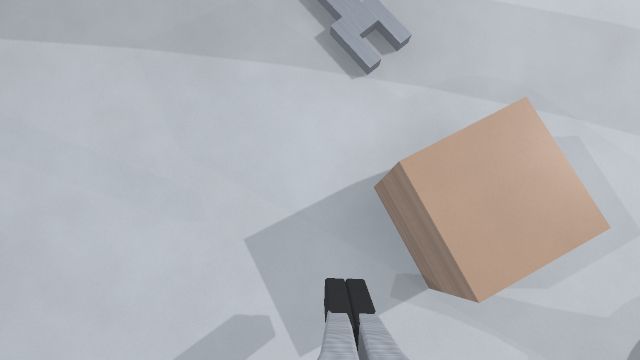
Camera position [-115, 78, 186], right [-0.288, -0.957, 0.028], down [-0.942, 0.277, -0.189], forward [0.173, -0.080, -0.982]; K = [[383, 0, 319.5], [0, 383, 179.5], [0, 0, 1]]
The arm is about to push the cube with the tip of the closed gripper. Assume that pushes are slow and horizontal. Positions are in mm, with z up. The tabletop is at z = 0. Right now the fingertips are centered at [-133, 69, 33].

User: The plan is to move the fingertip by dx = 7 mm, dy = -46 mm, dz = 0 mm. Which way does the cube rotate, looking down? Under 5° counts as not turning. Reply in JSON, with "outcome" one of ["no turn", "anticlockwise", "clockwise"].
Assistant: {"outcome": "anticlockwise"}

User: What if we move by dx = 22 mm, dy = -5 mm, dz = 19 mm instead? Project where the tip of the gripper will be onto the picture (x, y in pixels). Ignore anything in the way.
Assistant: [345, 231]

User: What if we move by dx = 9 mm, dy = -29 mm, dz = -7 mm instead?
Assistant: [403, 247]
